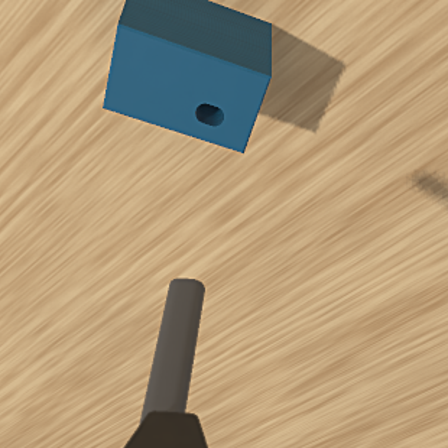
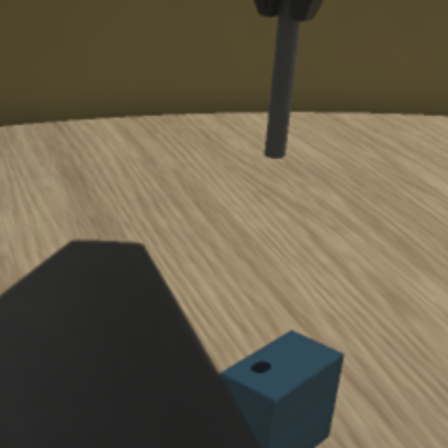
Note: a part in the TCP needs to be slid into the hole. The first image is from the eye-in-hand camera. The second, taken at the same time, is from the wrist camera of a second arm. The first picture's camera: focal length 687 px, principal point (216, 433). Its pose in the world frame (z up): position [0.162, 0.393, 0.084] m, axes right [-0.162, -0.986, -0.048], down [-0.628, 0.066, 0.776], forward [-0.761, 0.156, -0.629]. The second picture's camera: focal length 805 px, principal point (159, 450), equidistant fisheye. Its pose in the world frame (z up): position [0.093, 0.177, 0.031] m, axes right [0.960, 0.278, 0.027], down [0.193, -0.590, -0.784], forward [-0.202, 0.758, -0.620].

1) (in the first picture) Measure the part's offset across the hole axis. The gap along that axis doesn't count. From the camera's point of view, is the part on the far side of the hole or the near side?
The far side

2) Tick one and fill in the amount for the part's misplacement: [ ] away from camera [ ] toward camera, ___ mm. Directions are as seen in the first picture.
Away from camera, 3.3 mm

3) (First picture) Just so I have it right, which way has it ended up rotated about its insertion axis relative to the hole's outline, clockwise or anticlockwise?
Anticlockwise

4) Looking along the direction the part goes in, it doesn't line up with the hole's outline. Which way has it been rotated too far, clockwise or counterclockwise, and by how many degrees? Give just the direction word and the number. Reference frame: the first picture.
counterclockwise 15

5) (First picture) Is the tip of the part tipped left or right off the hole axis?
Right

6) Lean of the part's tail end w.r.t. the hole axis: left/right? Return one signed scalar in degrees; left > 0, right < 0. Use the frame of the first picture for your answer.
3

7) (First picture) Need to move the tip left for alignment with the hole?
No
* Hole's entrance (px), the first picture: (209, 115)
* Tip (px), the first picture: (187, 288)
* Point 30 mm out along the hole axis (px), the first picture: (203, 167)
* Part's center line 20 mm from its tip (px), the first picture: (176, 346)
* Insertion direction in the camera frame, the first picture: [0.05, -0.78, 0.63]
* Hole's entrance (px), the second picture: (261, 367)
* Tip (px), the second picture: (274, 155)
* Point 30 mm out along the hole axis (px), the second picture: (269, 292)
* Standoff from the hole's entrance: 77.9 mm
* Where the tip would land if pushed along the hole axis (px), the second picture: (253, 363)
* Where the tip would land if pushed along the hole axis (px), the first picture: (206, 125)

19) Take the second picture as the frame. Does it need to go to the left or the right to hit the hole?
right
